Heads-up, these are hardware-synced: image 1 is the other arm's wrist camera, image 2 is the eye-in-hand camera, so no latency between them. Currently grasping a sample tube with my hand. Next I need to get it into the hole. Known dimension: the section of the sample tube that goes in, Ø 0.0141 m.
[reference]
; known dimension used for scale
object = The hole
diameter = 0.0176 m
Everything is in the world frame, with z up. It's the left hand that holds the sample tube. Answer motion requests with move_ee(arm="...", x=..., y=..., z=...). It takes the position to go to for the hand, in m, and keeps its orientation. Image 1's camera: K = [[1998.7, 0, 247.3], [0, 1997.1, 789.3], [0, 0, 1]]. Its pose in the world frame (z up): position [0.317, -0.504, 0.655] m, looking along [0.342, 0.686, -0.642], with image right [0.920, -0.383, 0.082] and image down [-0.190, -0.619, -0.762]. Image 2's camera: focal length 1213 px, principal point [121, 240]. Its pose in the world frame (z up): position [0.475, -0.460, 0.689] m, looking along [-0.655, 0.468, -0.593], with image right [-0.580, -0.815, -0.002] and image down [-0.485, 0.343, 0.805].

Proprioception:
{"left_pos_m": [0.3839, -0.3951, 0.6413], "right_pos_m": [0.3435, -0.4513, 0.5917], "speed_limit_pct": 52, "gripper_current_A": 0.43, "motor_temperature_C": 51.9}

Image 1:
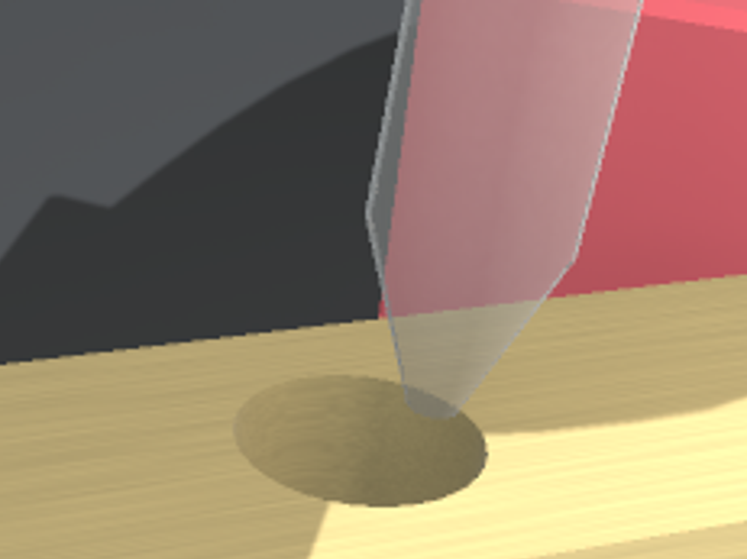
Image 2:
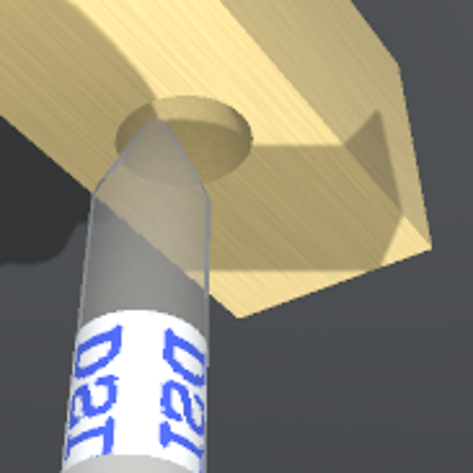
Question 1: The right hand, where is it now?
[0.3435, -0.4513, 0.5917]
